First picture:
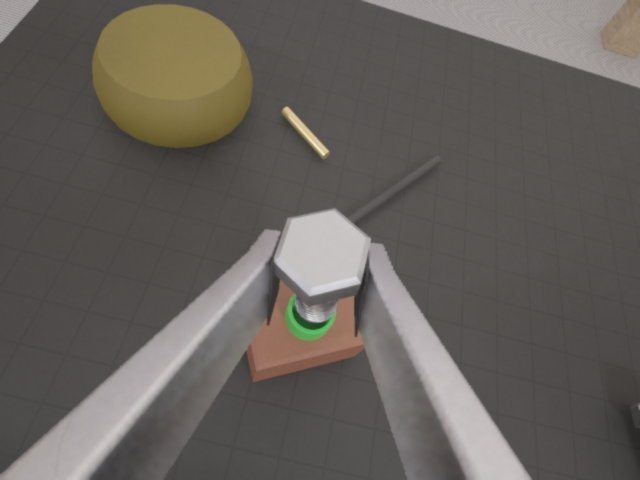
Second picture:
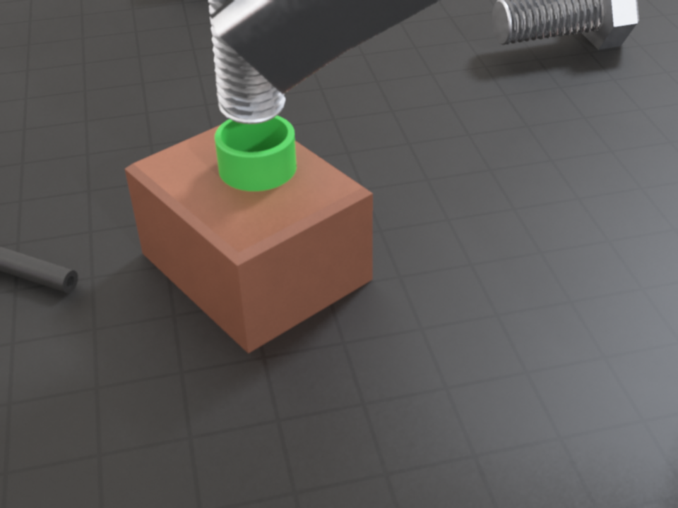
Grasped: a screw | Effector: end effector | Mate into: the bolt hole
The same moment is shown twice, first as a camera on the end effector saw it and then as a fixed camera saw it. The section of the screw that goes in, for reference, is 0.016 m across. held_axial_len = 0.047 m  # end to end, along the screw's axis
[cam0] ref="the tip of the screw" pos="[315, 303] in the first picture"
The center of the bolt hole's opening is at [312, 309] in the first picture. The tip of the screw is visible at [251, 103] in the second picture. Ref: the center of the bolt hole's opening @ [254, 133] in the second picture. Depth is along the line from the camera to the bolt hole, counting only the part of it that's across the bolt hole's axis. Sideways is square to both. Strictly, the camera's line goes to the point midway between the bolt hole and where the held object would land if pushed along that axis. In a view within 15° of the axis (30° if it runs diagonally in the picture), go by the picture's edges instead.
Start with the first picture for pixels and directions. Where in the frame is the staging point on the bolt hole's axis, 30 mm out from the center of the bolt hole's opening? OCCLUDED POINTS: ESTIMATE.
[327, 281]

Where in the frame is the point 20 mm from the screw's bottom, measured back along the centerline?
[318, 282]

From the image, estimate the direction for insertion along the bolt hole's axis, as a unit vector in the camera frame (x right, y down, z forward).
[-0.19, 0.45, 0.87]

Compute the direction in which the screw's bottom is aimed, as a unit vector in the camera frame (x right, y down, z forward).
[-0.05, 0.47, 0.88]

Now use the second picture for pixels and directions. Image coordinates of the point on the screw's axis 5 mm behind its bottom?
[250, 86]

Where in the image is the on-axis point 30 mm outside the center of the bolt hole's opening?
[243, 17]

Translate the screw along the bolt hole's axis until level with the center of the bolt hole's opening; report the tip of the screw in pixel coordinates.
[254, 133]

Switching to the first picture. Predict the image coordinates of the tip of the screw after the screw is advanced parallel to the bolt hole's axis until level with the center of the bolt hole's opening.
[312, 309]

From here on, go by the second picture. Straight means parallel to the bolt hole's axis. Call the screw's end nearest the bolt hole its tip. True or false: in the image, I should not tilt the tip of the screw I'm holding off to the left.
True

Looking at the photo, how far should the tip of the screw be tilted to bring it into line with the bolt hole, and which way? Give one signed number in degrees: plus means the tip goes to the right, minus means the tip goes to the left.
2°

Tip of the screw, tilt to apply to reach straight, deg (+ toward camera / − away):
8°
